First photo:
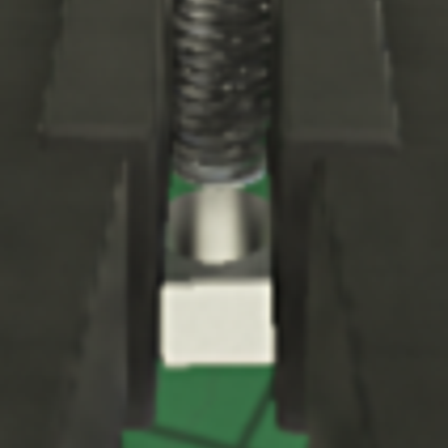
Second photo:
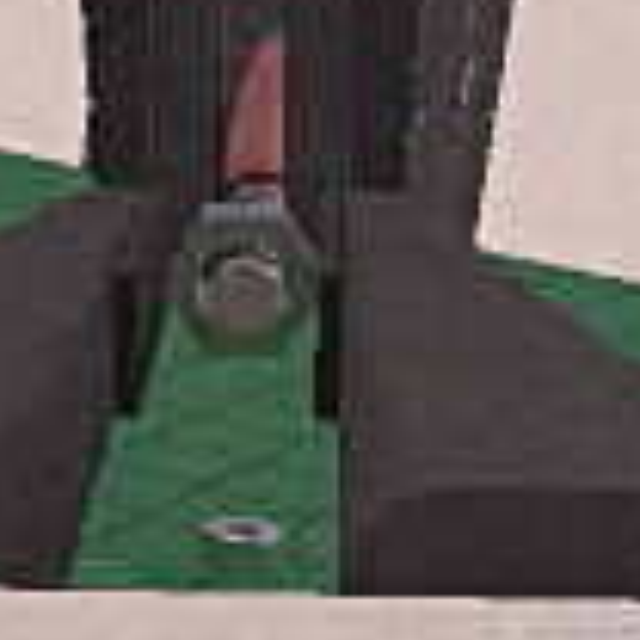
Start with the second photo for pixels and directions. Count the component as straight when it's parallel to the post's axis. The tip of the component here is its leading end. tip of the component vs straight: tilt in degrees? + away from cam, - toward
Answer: +3.0°
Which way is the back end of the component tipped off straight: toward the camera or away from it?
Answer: The back end is tipped toward the camera.
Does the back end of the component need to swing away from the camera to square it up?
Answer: Yes
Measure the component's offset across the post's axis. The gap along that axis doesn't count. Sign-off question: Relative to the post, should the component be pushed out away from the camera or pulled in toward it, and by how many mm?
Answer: Out away from the camera, 4 mm
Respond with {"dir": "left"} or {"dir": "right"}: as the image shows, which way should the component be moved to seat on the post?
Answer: {"dir": "right"}
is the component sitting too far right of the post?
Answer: no
